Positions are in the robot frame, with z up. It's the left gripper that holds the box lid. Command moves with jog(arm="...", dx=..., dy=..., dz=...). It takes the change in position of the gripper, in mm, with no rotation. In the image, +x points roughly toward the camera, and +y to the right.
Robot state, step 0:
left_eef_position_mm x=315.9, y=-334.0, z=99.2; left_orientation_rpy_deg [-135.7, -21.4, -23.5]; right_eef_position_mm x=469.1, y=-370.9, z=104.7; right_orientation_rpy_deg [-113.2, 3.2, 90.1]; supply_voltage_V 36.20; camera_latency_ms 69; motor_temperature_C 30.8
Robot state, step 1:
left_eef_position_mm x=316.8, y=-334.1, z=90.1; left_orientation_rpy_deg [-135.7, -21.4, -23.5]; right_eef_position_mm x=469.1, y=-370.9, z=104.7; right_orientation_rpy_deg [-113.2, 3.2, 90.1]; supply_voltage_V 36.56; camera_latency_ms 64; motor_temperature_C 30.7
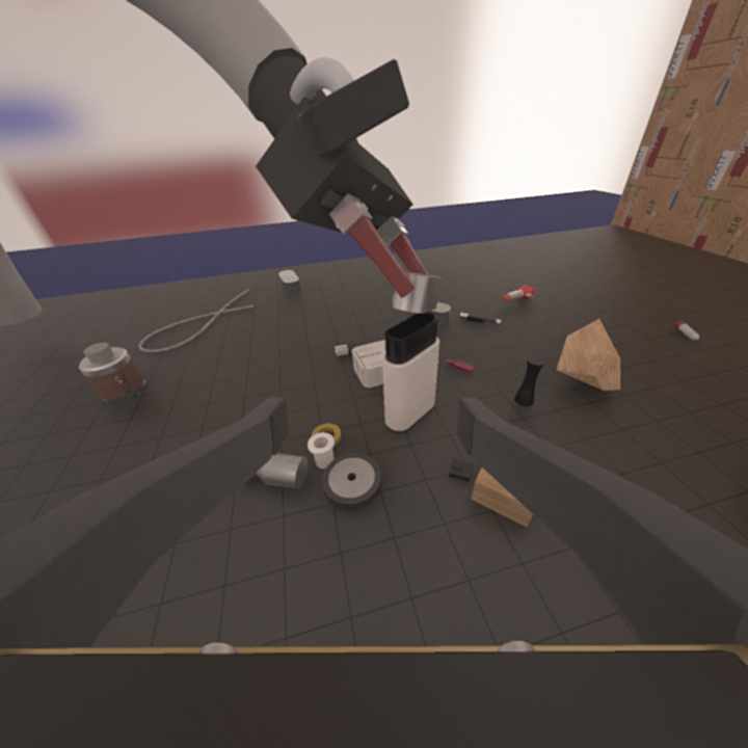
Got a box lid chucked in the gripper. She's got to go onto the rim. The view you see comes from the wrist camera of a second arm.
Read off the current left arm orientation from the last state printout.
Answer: [-135.7, -21.4, -23.5]
